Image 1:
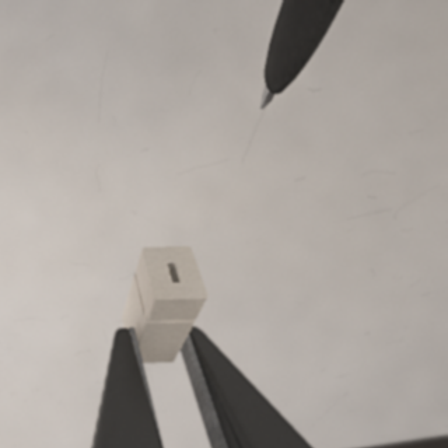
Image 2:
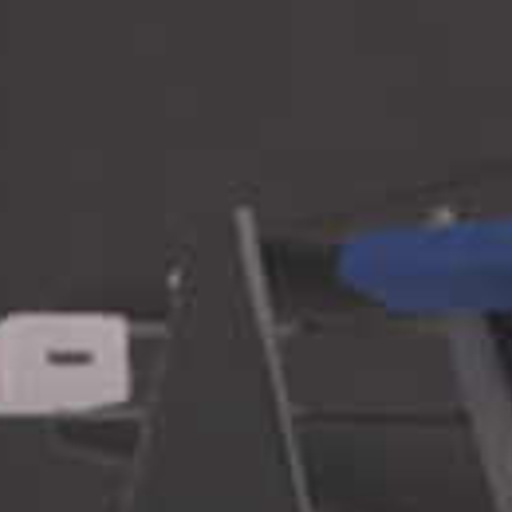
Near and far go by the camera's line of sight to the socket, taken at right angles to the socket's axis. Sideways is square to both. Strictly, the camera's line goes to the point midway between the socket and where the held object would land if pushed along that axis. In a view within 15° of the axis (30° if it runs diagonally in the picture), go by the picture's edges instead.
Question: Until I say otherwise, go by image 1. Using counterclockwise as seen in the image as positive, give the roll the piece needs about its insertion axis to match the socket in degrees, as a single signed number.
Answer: 18.4

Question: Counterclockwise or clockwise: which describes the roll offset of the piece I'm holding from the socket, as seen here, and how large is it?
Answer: Clockwise, 18.4°.

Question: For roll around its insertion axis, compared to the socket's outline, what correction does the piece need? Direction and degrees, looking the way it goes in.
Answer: Counterclockwise 18.4°

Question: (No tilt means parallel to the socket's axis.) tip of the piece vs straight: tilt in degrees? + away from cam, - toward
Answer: +16.7°

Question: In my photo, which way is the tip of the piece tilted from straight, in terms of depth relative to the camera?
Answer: Away from the camera

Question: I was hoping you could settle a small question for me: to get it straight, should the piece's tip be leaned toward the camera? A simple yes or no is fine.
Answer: Yes

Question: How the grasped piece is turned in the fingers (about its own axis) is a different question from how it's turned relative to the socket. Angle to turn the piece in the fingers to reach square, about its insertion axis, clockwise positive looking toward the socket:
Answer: -19.6°

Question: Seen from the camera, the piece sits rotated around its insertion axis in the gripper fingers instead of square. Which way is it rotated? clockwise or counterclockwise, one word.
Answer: clockwise

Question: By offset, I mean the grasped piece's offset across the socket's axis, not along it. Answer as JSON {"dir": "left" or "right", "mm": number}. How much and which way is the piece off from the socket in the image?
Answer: {"dir": "right", "mm": 2.6}

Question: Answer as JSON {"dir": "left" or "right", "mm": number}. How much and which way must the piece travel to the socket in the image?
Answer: {"dir": "left", "mm": 2.6}

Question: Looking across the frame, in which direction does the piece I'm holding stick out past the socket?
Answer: To the right.

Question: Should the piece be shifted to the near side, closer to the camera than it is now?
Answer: Yes
